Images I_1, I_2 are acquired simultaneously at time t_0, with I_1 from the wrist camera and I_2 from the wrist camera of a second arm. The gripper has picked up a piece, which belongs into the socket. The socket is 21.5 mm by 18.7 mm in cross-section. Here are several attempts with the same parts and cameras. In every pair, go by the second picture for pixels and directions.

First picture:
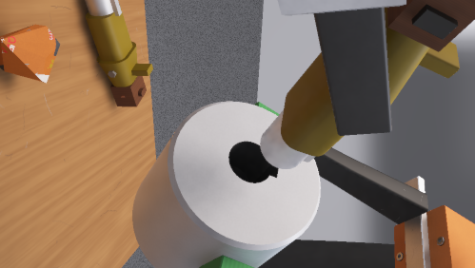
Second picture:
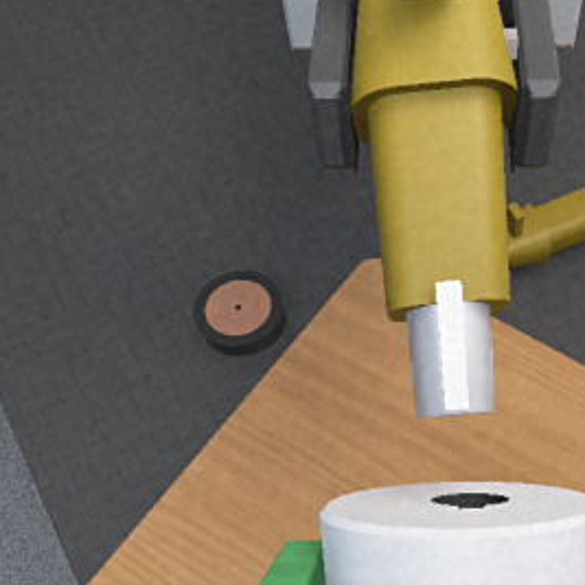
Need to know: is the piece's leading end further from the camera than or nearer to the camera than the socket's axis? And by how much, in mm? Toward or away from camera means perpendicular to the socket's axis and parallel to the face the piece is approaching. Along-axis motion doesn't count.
4 mm nearer

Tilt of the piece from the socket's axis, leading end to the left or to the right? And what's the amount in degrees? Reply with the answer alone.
4 degrees right

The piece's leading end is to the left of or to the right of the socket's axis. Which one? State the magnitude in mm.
3 mm left

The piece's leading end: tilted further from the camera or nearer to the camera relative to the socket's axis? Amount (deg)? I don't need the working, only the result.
2 degrees nearer

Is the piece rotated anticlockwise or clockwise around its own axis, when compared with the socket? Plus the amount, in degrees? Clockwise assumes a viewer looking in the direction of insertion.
3 degrees anticlockwise

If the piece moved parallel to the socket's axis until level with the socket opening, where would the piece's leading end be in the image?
(456, 502)

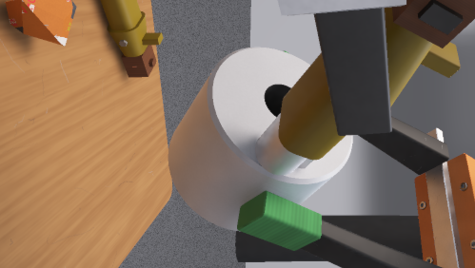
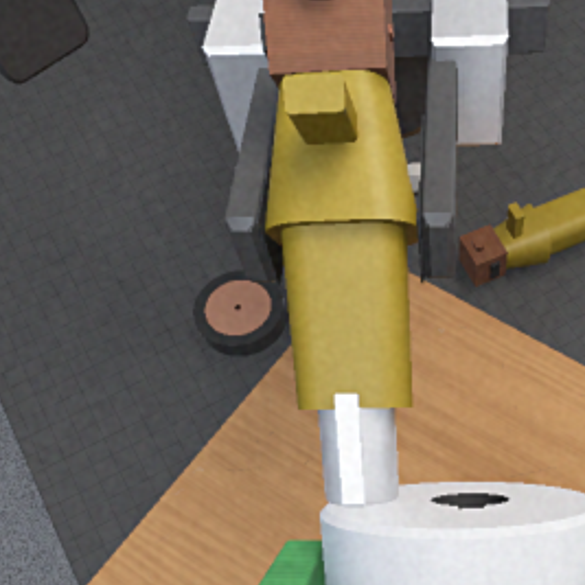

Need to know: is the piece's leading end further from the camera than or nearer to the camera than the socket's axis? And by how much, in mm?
3 mm further

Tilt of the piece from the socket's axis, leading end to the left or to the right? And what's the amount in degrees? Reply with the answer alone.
0 degrees

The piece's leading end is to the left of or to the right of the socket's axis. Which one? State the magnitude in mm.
26 mm left

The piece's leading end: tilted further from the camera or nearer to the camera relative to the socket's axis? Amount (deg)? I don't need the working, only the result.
0 degrees

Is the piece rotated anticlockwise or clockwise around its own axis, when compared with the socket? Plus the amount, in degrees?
0 degrees

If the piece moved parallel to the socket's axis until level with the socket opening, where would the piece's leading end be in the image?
(362, 499)

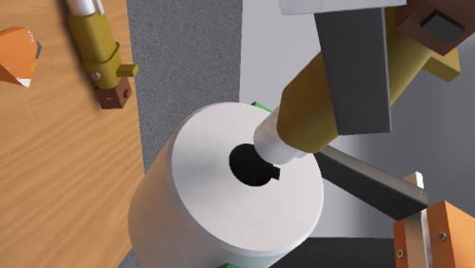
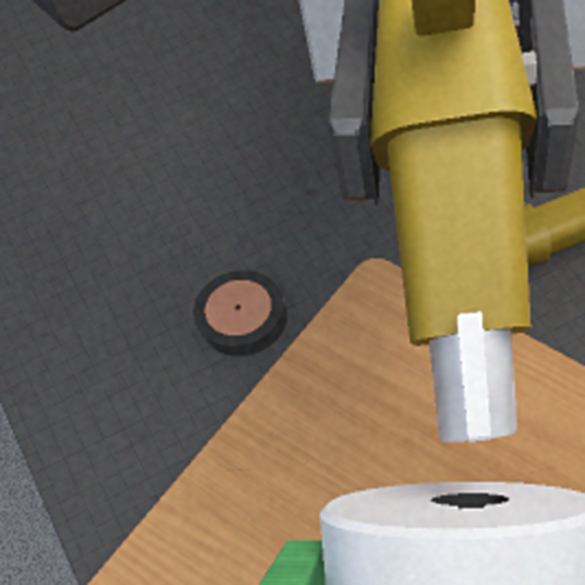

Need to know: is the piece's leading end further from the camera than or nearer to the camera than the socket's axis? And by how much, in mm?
2 mm nearer

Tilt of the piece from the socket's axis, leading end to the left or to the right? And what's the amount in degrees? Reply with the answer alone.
5 degrees right

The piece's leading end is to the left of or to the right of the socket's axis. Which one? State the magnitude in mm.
2 mm right

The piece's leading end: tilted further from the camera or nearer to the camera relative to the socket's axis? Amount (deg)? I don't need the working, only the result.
1 degree further

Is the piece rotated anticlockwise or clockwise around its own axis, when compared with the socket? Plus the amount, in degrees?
0 degrees

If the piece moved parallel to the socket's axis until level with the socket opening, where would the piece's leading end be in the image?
(478, 500)
